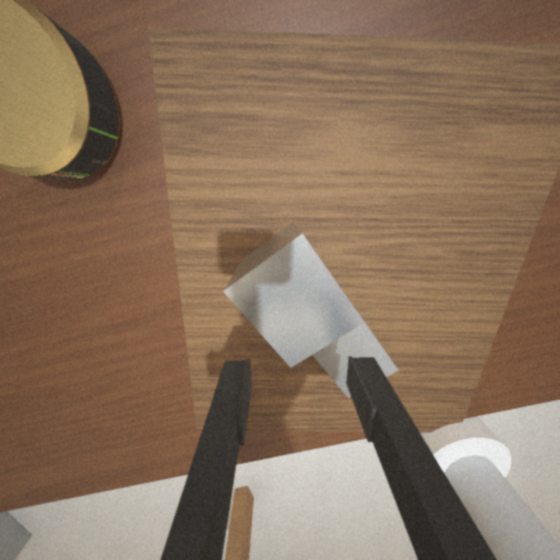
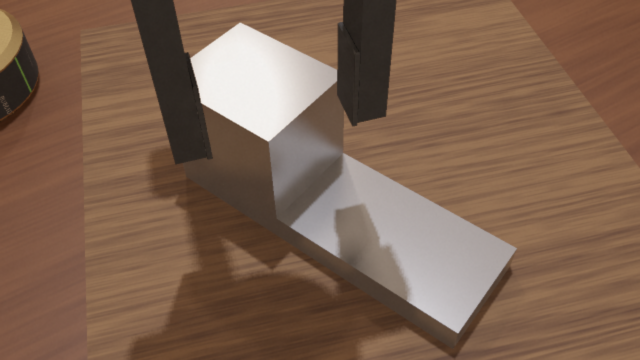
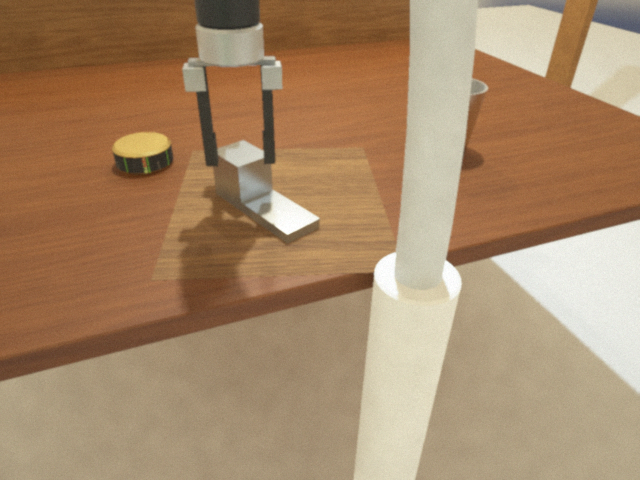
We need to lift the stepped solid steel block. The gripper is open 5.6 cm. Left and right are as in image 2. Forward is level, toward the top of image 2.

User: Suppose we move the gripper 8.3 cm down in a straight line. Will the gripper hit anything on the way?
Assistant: Yes.
